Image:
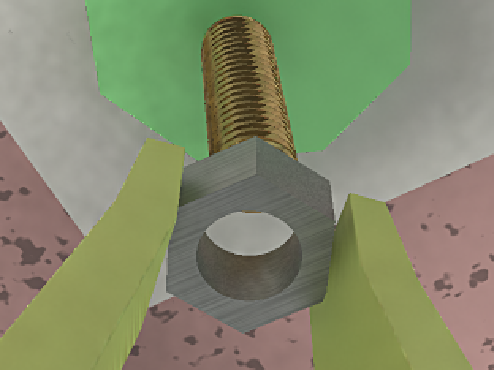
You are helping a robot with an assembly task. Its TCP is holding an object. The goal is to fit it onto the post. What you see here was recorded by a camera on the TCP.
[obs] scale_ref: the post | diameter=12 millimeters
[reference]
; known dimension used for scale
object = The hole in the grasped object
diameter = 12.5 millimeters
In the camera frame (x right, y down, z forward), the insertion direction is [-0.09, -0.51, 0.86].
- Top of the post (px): [256, 178]

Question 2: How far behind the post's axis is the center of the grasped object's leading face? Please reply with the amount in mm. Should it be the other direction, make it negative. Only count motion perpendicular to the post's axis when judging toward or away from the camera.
0.4
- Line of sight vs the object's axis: 30°

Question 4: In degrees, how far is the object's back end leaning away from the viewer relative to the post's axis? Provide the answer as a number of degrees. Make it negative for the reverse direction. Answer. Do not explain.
-5

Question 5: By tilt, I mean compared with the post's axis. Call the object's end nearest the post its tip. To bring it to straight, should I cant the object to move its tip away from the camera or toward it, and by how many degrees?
Tip toward the camera, 5°
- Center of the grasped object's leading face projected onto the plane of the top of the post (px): [245, 182]
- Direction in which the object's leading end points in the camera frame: [-0.01, -0.45, 0.89]
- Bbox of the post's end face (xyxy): [212, 141, 299, 214]
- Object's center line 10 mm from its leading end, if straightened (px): [255, 260]
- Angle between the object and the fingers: 0°
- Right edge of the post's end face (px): [299, 172]
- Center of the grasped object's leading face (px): [249, 213]

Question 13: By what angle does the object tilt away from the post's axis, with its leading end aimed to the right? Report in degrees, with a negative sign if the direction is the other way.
4

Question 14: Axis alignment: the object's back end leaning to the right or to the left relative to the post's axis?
Left

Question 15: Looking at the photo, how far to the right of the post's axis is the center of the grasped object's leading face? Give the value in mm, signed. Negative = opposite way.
-1.4

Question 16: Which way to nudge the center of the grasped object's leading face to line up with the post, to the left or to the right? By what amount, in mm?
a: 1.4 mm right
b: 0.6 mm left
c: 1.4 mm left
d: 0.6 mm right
a
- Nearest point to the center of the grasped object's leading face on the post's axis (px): [260, 209]
